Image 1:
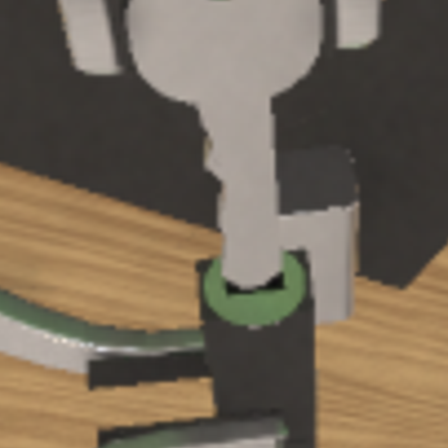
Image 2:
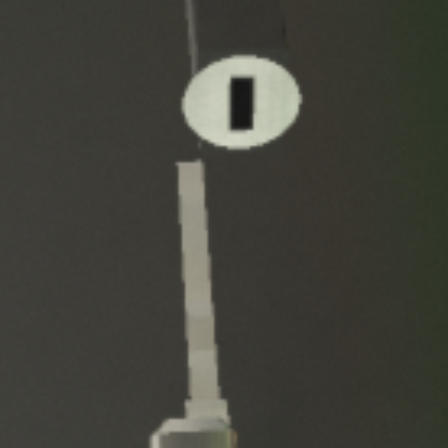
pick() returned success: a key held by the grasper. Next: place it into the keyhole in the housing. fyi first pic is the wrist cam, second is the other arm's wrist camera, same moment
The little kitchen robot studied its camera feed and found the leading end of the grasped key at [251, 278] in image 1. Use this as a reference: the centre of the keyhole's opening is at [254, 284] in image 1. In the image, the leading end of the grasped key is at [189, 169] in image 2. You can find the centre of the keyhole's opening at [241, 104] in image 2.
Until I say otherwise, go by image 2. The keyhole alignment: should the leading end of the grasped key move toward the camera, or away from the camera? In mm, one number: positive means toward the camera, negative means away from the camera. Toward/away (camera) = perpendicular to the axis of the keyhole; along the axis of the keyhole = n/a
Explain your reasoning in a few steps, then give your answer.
Image 2: leading end at [189, 169], keyhole at [241, 104]
Image 1: leading end at [251, 278], keyhole at [254, 284]
Let g be the gap along the axis, d the offset away from image 2's camera, and s the offset to the right in image 2
s ≈ -6.8 mm
In image 2 it looks 6.2 mm out along the axis: 0.69 g + 0.73 d + 0.03 s = 6.2
In image 1 it looks -0.4 mm across the axis (right is positive): 1.0 d - 0.08 s = -0.4
Solving: g = 10.3 mm, d = -0.9 mm
=> -0.9
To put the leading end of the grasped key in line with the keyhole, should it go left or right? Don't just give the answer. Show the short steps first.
Leading end at [189, 169], keyhole at [241, 104]
Gap along the axis ≈ 10.4 mm
Pushed straight in, it lands at [184, 103]
Its miss has a component of 57.1 px left
Scale that way ≈ 8.35 px/mm
Offset = 57.1 / 8.35 = 6.8 mm
=> right
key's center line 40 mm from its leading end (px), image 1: [226, 36]
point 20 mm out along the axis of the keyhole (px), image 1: [245, 185]
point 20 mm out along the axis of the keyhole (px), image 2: [257, 235]
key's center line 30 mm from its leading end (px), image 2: [204, 394]
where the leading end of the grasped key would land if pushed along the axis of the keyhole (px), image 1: [255, 325]
